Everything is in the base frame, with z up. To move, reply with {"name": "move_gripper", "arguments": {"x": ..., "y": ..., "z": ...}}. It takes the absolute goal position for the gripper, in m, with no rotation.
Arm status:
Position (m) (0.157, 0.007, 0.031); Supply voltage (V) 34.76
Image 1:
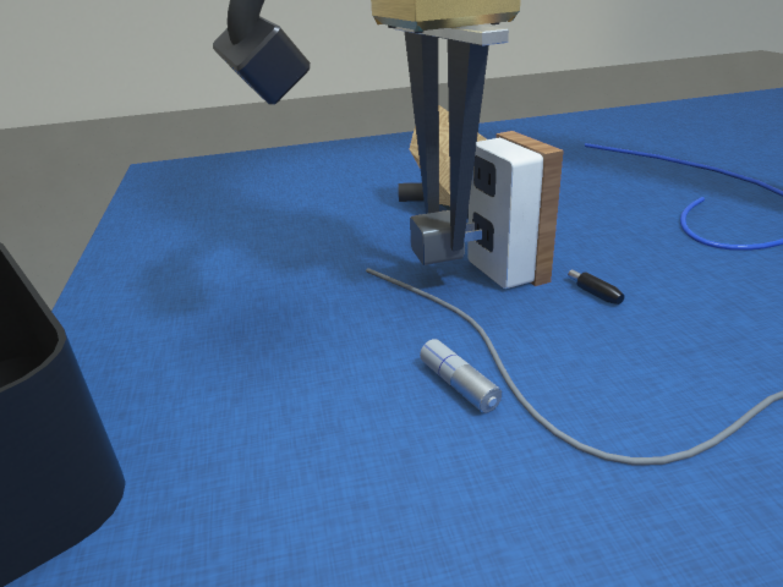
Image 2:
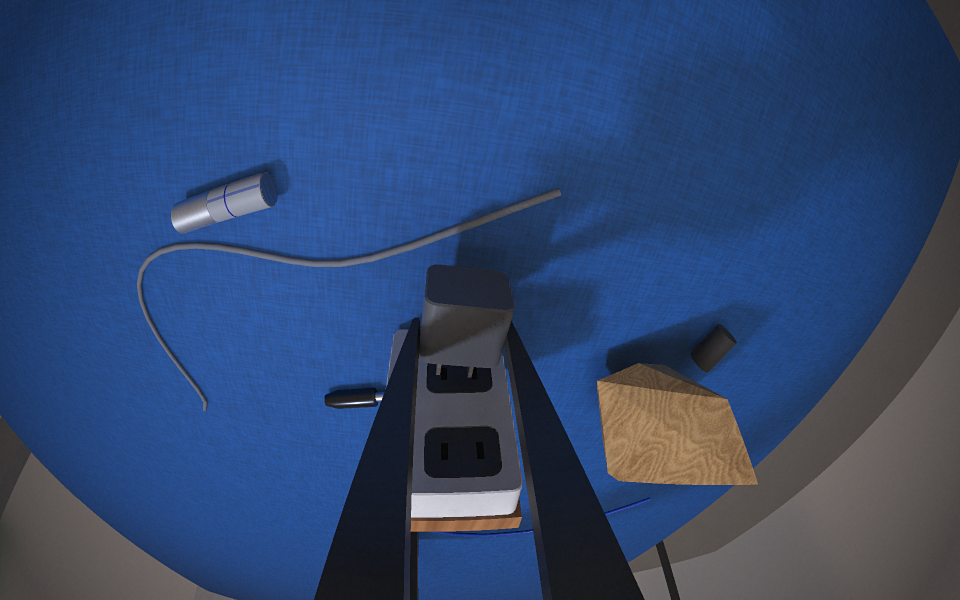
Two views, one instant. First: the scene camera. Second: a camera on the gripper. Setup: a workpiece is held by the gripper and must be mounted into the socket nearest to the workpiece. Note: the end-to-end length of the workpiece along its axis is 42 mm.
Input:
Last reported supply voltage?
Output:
34.76 V
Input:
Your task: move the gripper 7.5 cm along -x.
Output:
{"name": "move_gripper", "arguments": {"x": 0.082, "y": 0.007, "z": 0.031}}
